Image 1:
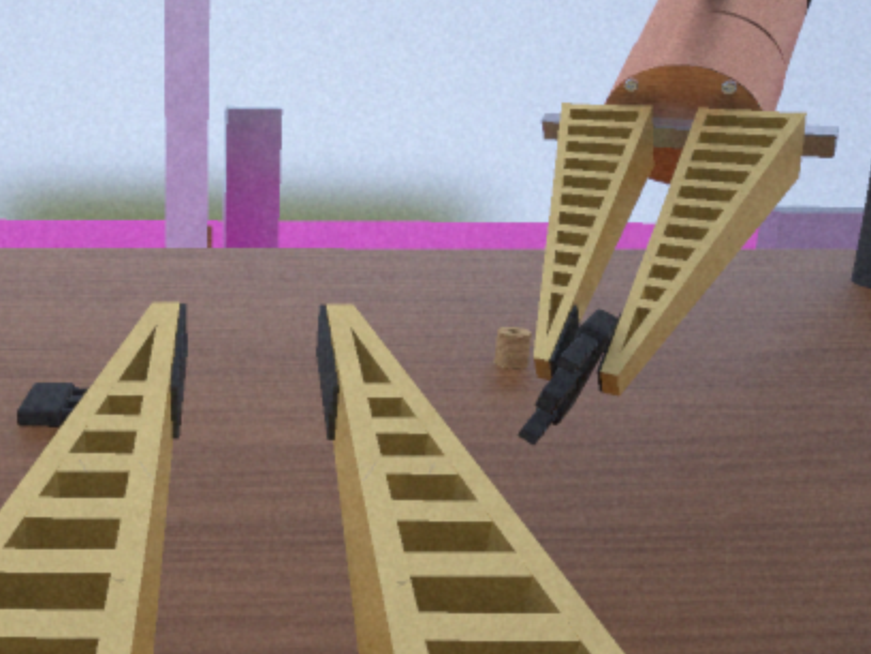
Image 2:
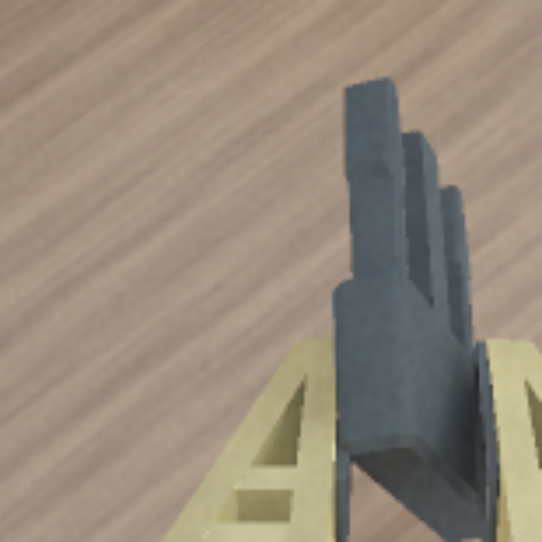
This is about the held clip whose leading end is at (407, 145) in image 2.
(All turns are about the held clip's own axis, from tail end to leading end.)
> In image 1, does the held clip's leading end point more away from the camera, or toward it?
Toward
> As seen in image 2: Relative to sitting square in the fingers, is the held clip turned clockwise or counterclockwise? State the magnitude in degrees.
20° counterclockwise
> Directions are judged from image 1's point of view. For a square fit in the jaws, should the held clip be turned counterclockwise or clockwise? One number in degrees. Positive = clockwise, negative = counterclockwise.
-20
